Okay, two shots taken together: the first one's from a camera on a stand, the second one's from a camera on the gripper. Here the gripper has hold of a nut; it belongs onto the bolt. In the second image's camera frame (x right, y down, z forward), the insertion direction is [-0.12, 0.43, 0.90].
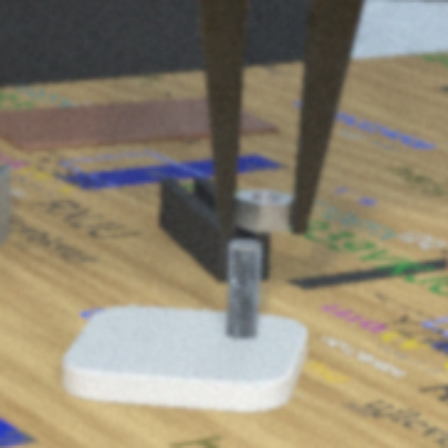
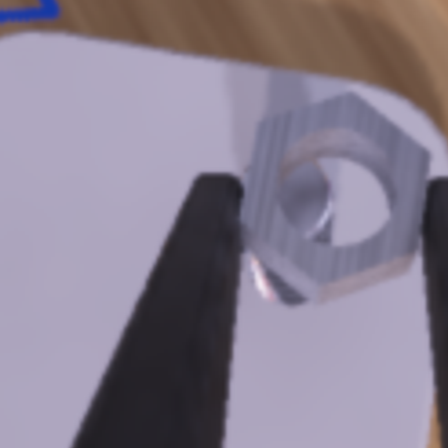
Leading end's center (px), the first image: (262, 224)
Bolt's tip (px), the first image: (245, 243)
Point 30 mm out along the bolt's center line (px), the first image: (250, 121)
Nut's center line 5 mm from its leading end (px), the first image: (264, 204)
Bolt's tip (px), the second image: (283, 195)
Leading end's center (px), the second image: (331, 212)
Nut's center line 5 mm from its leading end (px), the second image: (335, 193)
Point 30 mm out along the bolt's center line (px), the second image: (272, 51)
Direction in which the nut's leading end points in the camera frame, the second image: [-0.17, 0.42, 0.89]
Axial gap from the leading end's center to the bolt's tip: 5.6 mm
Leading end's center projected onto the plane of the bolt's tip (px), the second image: (331, 232)
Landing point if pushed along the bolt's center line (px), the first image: (261, 247)
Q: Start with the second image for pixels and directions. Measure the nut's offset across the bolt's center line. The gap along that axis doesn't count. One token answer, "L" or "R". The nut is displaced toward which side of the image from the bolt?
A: R
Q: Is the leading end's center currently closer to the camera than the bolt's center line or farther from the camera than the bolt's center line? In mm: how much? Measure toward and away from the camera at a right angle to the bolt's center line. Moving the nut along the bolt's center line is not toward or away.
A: Closer, 3.2 mm
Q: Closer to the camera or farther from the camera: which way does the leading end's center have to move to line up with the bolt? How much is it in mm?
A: Farther, 3.2 mm
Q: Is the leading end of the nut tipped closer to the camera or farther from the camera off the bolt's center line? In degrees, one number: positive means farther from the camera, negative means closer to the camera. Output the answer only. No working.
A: 0.4
